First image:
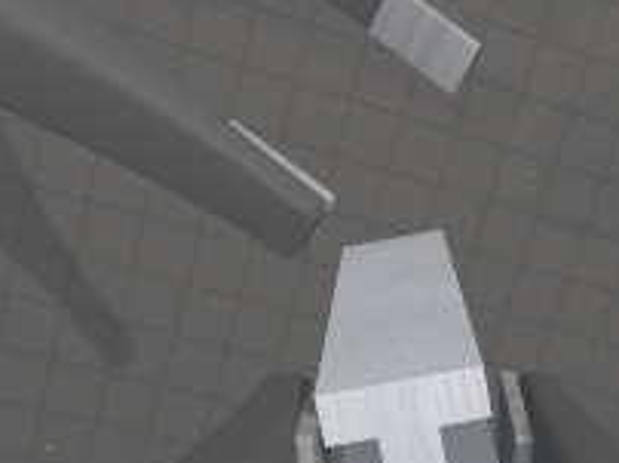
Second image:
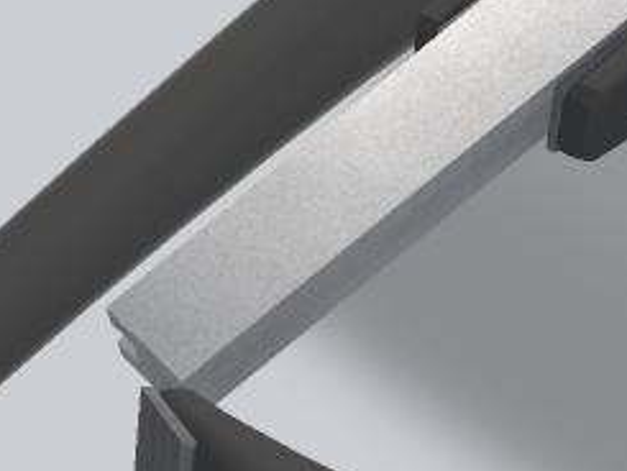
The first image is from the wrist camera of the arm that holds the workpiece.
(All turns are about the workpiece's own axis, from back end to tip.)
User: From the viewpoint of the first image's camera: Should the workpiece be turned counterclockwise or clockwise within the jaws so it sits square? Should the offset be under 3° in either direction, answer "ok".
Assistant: Clockwise
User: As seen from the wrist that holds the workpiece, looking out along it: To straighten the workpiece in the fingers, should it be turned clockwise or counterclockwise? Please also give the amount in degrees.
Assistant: Clockwise, 10°
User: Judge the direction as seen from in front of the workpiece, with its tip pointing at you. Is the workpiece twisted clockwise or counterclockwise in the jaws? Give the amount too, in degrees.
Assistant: Clockwise, 10°
